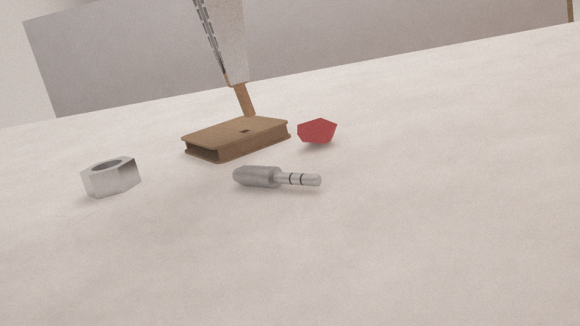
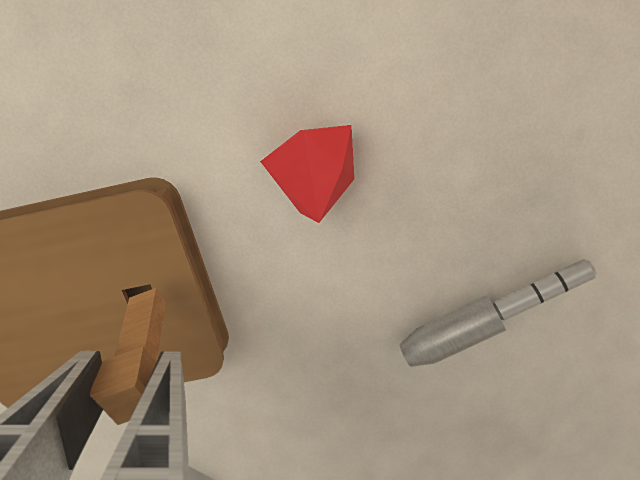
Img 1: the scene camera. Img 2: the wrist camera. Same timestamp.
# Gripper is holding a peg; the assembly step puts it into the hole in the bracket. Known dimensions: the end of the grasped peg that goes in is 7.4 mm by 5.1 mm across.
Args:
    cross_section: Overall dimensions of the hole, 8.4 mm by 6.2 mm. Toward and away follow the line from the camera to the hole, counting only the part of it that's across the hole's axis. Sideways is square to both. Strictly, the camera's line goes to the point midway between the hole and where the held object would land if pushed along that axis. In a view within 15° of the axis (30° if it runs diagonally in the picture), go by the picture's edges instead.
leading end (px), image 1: (250, 115)
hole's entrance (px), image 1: (244, 131)
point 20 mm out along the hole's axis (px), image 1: (237, 104)
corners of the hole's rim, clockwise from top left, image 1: (238, 132), (246, 129), (251, 130), (243, 133)
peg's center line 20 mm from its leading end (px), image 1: (240, 89)
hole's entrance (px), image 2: (139, 296)
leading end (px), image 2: (147, 299)
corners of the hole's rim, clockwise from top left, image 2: (121, 290), (150, 284), (157, 302), (129, 308)
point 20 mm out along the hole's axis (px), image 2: (115, 338)
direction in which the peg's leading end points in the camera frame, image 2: [-0.15, -0.53, 0.83]
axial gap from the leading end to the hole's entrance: 11.0 mm
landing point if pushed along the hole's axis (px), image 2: (159, 279)
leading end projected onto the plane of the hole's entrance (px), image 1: (254, 130)

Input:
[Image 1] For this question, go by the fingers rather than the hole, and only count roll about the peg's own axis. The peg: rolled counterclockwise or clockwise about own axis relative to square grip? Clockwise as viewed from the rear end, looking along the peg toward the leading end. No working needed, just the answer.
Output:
counterclockwise

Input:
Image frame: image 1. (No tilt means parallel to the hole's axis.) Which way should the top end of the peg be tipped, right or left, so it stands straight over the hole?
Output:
It should be tipped right.

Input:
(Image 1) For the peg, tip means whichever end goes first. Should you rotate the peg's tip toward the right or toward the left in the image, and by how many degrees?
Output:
Toward the left, 6°

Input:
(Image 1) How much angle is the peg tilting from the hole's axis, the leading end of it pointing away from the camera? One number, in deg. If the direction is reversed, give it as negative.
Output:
9

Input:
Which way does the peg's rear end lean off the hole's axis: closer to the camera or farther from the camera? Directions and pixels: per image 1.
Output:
closer

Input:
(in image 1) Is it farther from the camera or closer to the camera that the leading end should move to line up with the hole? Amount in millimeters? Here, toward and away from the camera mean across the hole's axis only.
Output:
farther, 4.9 mm

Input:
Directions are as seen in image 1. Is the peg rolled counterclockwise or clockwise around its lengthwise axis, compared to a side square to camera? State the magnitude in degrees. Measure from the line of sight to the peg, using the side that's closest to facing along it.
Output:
Hard to tell from this view: probably between 1 deg counterclockwise and 45 deg counterclockwise. A closer look or another angle would help.

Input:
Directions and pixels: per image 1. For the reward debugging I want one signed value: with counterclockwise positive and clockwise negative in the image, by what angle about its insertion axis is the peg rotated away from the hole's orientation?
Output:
7°

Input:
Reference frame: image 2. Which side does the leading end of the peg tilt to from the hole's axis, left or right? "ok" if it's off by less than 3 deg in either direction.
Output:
left

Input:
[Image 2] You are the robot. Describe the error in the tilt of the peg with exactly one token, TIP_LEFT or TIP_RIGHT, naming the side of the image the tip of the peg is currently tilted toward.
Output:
TIP_LEFT
